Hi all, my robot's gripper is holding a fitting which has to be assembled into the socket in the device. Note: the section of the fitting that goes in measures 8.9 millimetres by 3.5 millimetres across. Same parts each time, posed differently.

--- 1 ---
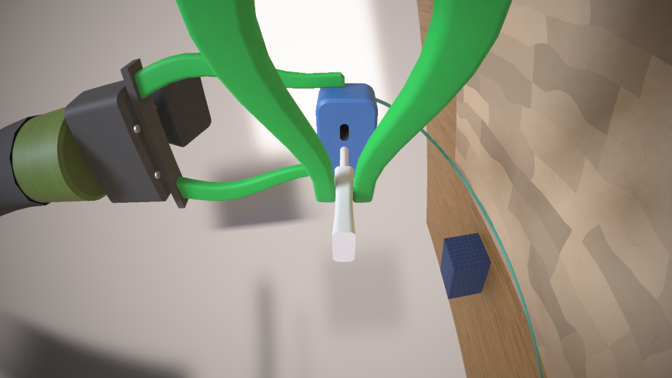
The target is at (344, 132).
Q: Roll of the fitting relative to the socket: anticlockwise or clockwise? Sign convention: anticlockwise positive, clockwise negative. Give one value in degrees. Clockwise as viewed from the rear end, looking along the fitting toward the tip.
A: 0.0
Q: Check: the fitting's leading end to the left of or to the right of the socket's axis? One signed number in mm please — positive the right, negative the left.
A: 0.0
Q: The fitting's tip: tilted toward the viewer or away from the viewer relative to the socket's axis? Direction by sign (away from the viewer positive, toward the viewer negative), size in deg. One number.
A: 0.0
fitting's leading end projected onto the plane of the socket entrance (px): (344, 132)

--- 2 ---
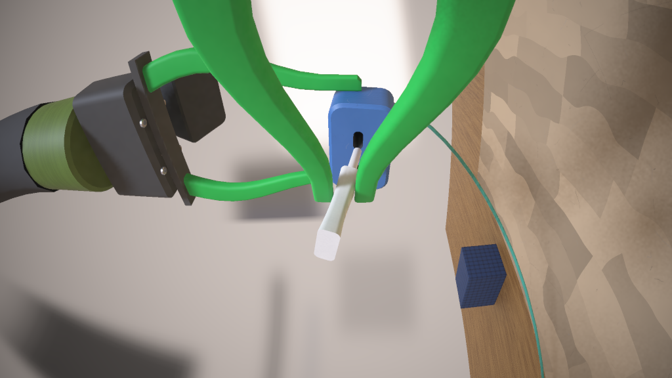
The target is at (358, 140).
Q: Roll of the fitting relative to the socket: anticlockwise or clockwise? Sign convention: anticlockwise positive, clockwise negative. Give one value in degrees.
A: -9.4
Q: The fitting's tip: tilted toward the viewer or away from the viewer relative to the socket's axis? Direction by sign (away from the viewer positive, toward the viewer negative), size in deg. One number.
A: -0.5
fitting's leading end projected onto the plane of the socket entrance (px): (357, 146)

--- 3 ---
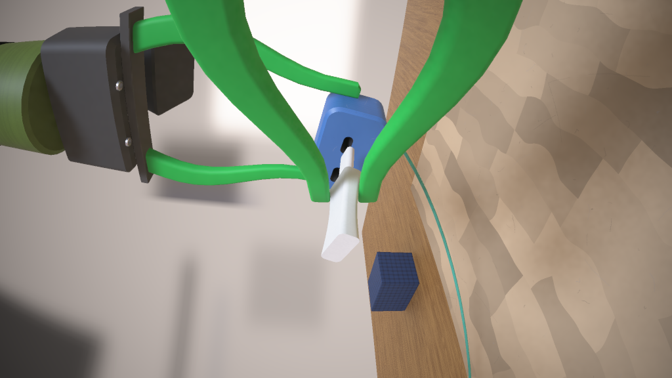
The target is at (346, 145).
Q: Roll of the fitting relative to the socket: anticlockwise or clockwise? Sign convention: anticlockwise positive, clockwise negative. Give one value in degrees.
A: -10.1
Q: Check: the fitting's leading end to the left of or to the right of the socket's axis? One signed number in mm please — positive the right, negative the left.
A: 0.4
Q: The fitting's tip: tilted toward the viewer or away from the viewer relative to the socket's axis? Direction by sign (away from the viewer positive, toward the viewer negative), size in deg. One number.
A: -1.0
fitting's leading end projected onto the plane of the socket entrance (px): (347, 143)

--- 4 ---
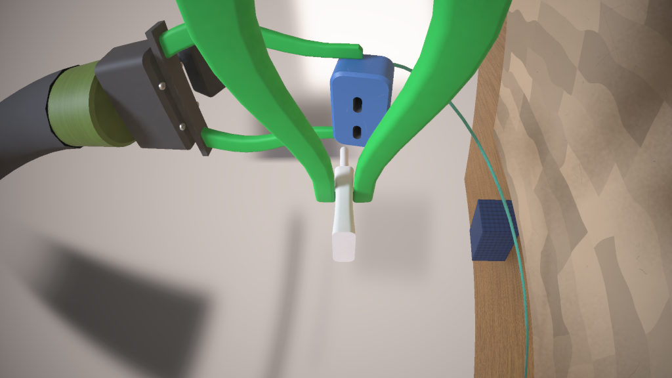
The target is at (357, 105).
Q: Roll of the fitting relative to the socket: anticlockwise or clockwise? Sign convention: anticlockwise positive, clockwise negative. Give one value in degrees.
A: 0.0
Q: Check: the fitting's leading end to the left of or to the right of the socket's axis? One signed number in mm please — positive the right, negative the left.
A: -0.3
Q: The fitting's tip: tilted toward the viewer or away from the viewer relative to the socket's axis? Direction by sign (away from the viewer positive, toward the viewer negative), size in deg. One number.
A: 13.1
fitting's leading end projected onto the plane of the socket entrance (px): (354, 113)

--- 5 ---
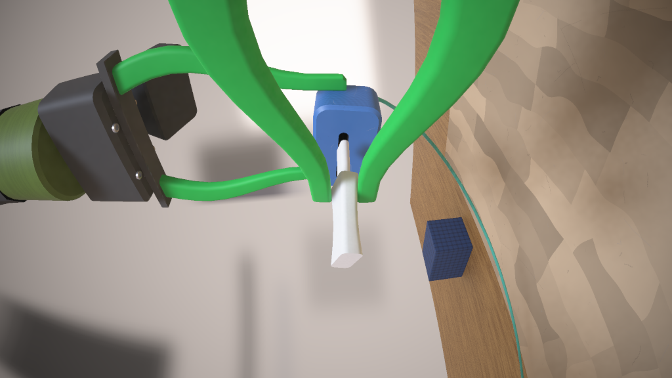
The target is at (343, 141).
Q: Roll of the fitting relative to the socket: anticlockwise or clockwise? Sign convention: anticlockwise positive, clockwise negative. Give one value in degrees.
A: -12.5
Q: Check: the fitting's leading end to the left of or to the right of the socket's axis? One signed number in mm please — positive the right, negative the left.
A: -0.2
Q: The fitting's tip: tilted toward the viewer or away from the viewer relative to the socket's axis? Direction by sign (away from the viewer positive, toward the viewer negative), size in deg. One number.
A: -10.9
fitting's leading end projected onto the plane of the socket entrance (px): (342, 136)

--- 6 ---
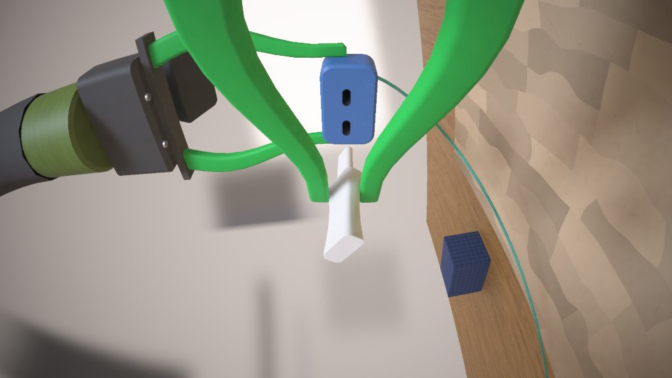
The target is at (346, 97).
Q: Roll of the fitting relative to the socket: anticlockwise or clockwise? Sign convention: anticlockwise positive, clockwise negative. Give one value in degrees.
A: -31.4
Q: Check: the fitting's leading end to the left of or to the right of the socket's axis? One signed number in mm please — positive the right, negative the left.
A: -0.7
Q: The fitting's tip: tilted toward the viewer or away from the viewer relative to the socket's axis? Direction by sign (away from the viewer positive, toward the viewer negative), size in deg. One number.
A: -1.8
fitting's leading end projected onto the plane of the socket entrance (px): (345, 113)
